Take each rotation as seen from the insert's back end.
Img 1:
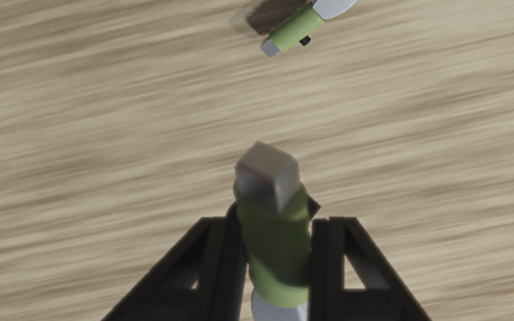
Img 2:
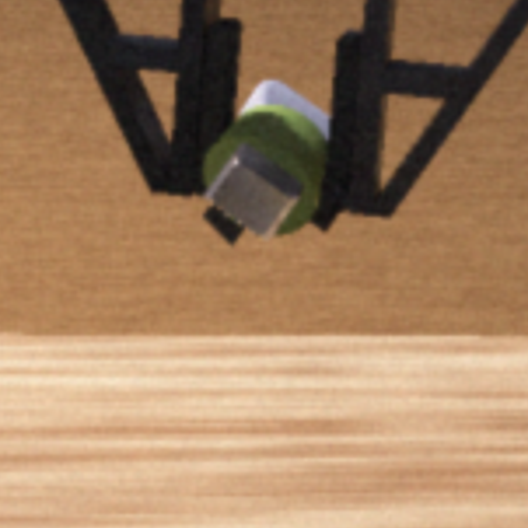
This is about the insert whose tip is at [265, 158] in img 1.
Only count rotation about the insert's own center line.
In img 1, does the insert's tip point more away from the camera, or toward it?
Toward
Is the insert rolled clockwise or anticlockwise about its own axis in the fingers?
Anticlockwise
